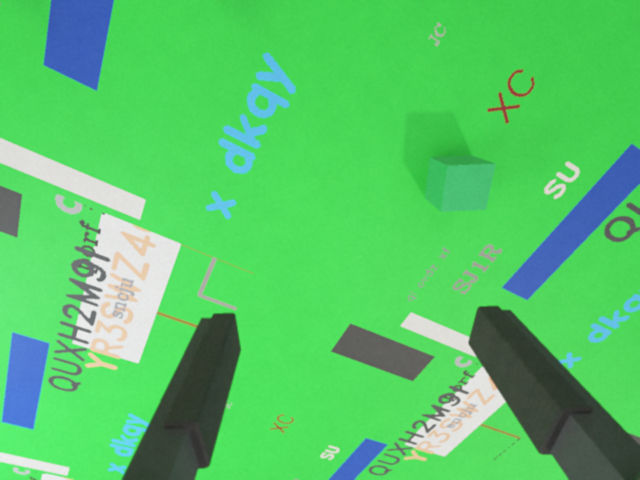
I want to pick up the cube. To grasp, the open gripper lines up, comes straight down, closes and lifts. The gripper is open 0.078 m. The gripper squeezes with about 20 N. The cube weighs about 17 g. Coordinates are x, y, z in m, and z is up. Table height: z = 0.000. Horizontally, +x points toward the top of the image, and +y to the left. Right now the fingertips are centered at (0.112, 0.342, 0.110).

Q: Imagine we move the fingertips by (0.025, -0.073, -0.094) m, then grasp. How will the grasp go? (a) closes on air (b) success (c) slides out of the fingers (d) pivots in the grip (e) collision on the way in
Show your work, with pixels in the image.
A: Open fingertips: (393, 184) and (524, 182)
Their height above the table: 0.016 m
Way in: clear.
The fingers overlap it by 0.010 m from their tips.
Width at the pads: 0.026 m
Once gripped, the pads press on it head-on.
Weight: about 17 g
Center of mass: (456, 182), 0.000 m horizontally from the middle of where it's gripped
The pads can hold that.
Answer: b

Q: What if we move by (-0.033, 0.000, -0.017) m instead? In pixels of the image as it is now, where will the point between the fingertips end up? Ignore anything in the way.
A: (346, 360)

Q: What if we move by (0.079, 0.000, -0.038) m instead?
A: (352, 68)

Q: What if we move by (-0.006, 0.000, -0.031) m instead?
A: (345, 290)

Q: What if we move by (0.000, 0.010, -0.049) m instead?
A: (321, 258)
